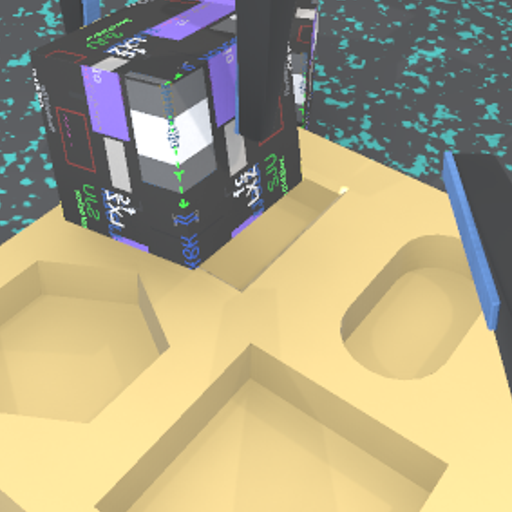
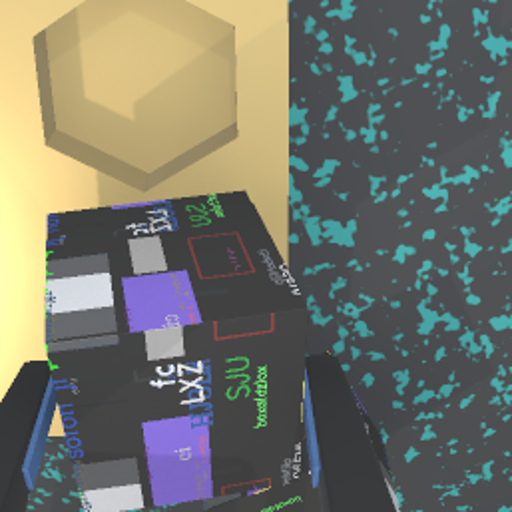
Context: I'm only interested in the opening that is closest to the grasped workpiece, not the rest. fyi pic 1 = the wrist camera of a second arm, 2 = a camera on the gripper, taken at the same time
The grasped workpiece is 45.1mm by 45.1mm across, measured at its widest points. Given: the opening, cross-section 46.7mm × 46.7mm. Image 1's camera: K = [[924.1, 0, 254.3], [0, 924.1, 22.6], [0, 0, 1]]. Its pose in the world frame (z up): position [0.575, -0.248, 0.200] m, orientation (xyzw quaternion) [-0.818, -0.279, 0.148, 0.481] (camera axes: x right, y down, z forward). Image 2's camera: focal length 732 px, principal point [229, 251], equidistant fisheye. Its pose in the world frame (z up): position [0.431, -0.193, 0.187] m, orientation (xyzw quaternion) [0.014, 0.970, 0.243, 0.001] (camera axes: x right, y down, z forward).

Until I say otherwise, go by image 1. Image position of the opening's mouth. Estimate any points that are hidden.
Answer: [225, 197]
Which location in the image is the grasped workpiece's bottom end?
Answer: [184, 200]
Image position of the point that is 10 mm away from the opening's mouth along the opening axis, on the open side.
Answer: [225, 169]
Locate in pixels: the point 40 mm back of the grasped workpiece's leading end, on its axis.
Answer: [163, 61]
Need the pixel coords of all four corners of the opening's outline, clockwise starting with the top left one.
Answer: [106, 206], [213, 128], [340, 189], [240, 284]
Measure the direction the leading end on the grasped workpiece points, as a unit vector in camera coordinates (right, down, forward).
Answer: [0.11, 0.93, 0.35]
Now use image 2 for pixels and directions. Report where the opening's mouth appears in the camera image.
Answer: [155, 320]
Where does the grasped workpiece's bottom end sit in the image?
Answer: [155, 286]
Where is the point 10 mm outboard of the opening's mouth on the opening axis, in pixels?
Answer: [152, 342]
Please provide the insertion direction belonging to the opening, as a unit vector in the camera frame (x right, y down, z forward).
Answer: [-0.01, -0.47, 0.88]
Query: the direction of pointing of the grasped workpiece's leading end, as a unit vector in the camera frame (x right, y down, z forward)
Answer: [-0.20, -0.50, 0.84]
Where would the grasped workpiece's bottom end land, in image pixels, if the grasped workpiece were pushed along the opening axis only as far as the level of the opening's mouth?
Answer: [157, 268]
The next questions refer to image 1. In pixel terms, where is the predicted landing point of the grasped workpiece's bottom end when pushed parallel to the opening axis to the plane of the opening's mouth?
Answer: [185, 224]
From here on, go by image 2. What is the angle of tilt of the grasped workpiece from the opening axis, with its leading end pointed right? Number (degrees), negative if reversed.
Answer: -12
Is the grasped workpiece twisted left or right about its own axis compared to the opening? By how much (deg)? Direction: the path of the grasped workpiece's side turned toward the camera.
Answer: 0°
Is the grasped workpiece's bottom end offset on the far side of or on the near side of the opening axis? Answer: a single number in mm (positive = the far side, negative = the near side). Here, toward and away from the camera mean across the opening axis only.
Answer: -15.2
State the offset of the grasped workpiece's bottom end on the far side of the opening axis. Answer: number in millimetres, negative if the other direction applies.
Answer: -15.2
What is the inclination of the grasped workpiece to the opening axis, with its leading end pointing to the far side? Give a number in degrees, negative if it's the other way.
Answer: 0
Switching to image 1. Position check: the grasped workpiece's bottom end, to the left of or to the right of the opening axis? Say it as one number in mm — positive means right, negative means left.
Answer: -11.0
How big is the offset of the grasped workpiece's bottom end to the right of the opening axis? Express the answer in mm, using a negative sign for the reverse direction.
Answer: -11.0
